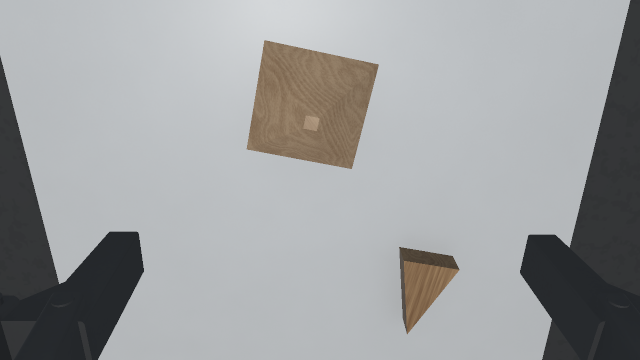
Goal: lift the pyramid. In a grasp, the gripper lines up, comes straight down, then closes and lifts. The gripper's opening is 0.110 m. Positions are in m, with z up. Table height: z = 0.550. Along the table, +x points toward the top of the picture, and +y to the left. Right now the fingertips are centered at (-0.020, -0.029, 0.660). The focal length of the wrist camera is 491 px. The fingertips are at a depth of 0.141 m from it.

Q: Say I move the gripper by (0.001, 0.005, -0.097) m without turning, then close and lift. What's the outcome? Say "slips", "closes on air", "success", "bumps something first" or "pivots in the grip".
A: slips

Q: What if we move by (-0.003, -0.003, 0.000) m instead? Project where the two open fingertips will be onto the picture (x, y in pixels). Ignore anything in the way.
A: (152, 262) and (530, 264)

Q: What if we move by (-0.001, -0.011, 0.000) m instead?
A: (180, 255) and (559, 257)
